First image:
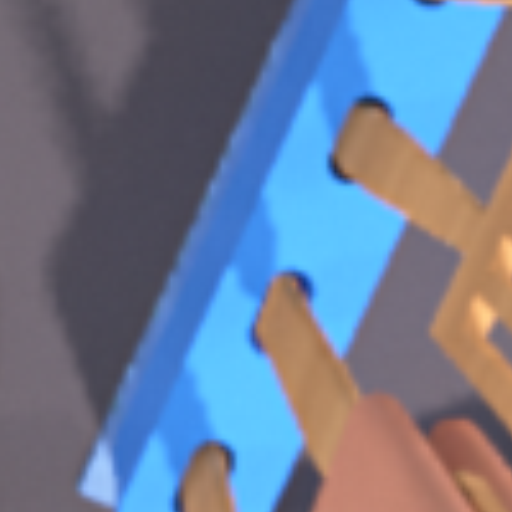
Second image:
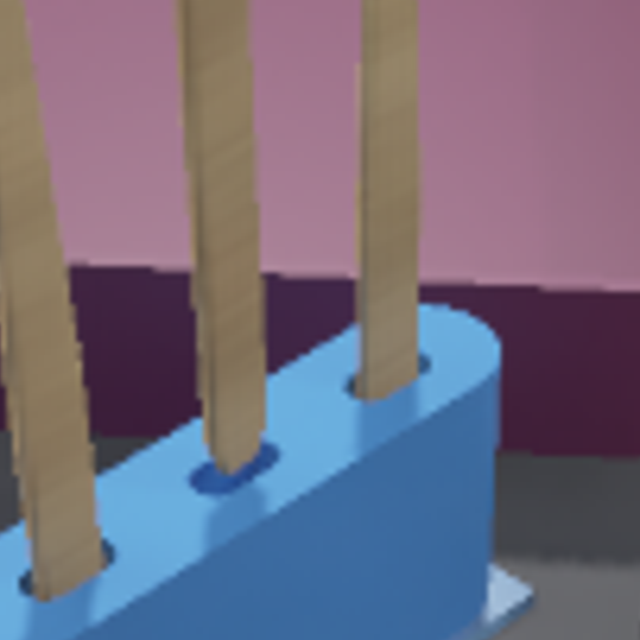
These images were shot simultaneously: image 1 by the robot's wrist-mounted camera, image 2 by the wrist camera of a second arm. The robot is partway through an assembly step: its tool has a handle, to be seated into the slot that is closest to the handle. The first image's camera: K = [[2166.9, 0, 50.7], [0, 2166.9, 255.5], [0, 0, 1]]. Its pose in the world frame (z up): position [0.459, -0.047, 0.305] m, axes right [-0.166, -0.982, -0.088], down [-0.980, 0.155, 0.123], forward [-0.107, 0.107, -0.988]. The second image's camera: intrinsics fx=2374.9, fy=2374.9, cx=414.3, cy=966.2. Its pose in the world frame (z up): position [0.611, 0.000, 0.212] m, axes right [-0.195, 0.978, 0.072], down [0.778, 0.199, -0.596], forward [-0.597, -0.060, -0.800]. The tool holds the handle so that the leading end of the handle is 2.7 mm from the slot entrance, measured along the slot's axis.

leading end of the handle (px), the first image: [272, 300]
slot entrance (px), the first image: [281, 313]
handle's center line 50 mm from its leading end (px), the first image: [317, 388]
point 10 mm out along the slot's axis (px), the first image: [289, 328]
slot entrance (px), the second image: [234, 467]
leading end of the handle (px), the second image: [238, 462]
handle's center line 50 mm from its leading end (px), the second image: [212, 18]
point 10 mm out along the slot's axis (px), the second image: [230, 391]
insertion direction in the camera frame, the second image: [-0.01, 0.64, 0.76]
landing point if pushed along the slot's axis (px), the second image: [239, 482]
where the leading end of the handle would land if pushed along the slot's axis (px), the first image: [270, 296]
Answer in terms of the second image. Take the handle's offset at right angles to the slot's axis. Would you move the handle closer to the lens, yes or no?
No
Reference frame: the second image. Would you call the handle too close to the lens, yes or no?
Yes
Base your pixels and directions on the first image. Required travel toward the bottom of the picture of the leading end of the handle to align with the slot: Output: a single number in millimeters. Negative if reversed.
2
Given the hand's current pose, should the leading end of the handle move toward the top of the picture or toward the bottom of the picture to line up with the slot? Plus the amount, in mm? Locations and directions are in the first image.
down, 2 mm
